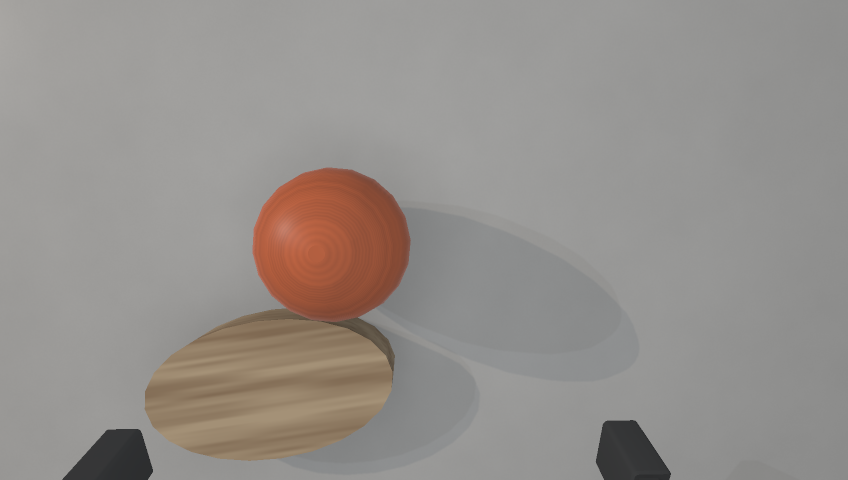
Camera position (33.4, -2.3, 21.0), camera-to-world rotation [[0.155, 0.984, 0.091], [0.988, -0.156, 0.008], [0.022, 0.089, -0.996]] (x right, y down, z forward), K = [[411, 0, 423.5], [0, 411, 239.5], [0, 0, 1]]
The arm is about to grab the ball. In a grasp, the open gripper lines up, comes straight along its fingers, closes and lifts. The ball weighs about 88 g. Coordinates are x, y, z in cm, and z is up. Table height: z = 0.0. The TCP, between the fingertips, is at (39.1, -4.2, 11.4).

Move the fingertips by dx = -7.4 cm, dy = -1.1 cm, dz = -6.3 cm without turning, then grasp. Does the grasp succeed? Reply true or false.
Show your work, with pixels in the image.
Open fingertips: (184, 172) and (473, 170)
Their height above the table: 5.1 cm
Way in: clear.
The fingers overlap it by 0.6 cm from their tips.
They meet a corner or a slope.
That's too steep for friction to hold.
Answer: false
